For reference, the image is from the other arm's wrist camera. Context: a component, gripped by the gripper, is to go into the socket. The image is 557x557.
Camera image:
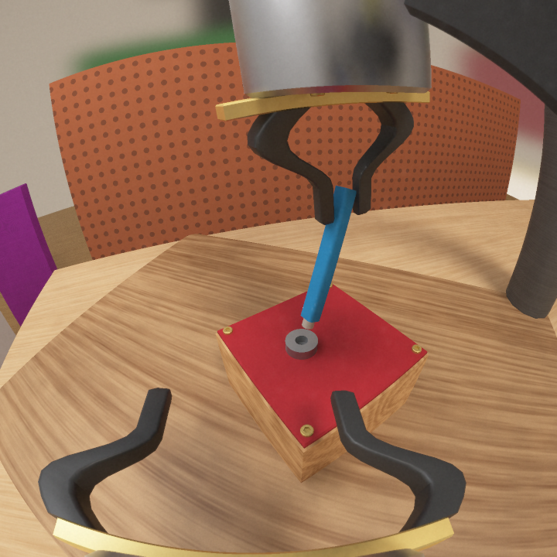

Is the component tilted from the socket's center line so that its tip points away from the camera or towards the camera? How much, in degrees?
Towards, 16 degrees
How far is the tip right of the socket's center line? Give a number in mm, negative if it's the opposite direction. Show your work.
Tip at [307, 326], socket at [301, 340]
Gap along the axis ≈ 12.0 mm
Pushed straight in, it lands at [306, 341]
Its miss has a component of 5.4 px right
Scale that way ≈ 1.77 px/mm
Offset = 5.4 / 1.77 = 3.1 mm
=> 3.1
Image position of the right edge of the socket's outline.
[308, 340]
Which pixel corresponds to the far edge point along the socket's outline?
[301, 335]
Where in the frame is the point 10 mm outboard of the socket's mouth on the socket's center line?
[301, 327]
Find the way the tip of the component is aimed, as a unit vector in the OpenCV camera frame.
[-0.22, 0.92, 0.33]
